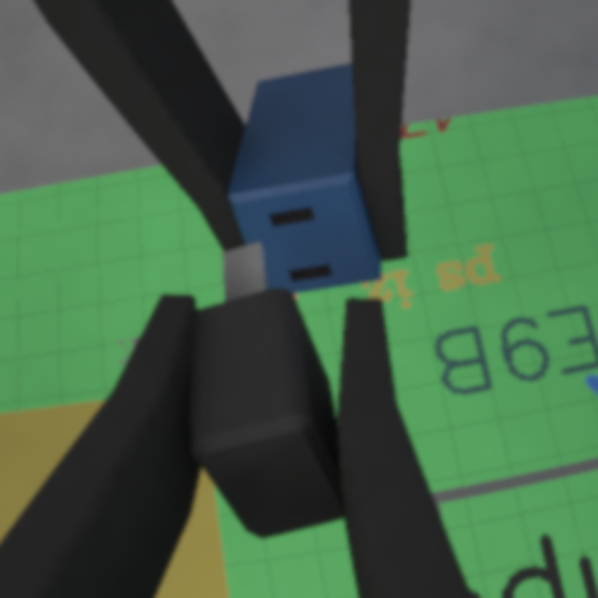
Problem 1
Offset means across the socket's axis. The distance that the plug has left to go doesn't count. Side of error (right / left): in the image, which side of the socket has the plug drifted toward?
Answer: Left
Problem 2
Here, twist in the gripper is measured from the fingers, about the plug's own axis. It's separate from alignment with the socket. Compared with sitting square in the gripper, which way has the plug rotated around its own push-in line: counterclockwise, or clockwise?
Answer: It has rotated counterclockwise, by 13 degrees.
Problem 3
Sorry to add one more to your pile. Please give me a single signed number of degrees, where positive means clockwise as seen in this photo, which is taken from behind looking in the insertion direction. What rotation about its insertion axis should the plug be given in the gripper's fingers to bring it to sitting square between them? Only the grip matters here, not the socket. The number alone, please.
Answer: 13
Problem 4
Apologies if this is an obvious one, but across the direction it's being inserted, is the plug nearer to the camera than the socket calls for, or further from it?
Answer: nearer
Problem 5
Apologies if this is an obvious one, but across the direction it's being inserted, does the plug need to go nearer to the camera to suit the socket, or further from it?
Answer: further
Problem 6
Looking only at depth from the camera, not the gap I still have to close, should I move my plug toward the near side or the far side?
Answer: Toward the far side.
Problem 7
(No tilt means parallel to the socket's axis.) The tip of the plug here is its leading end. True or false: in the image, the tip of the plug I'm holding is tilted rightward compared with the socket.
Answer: False
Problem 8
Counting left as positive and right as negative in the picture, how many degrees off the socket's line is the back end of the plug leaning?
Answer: -10°
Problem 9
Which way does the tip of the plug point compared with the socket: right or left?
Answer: Left
